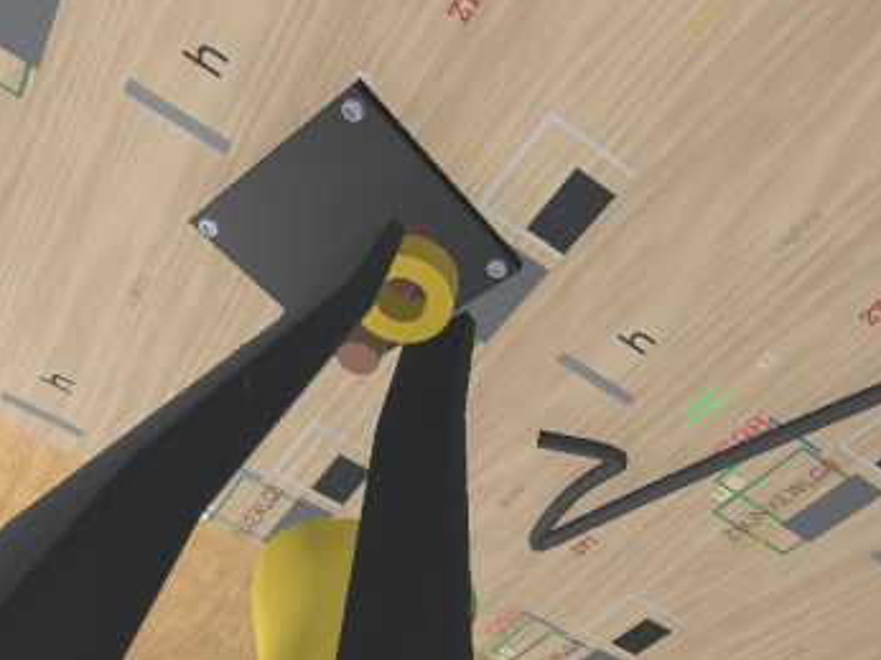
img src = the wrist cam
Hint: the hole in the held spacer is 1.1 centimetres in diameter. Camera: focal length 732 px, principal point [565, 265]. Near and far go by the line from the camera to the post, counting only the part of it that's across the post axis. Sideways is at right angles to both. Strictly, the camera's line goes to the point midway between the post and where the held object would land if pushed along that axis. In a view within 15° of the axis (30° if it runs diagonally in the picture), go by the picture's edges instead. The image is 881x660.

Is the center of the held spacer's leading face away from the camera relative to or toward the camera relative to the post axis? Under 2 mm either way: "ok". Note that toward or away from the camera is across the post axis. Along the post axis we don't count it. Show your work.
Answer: Leading end at [410, 277], post at [357, 359]
Gap along the axis ≈ 6.3 mm
Pushed straight on, it lands at [417, 262]
Its miss has a component of 112.1 px toward the camera
Scale that way ≈ 3.22 px/mm
Offset = 112.1 / 3.22 = 34.8 mm
So: toward
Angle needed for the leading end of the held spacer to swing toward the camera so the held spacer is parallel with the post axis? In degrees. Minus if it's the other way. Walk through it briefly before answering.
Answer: If it were straight, the held spacer would be seen about 37° from end-on
It's seen about 32° from end-on
Its rear end leans 37 - 32 = 5° toward the camera, so its leading end points away from the camera
So: 5
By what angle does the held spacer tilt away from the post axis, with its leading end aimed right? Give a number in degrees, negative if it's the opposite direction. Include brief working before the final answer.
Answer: Leading end at [410, 277]
10 mm back along its center line: [401, 301]
If it were straight, that would be at [398, 303]
The difference has a component of 2.1 px right
At about 4.81 px/mm, that's 2.1 / 4.81 = 0.4 mm
Its rear end leans asin(0.4 / 10) = 2° that way, so its leading end points left
So: -2
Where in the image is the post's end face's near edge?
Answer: [364, 345]
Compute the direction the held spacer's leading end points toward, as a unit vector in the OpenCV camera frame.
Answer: [0.00, -0.48, 0.88]
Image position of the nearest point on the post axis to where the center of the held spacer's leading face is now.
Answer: [349, 375]
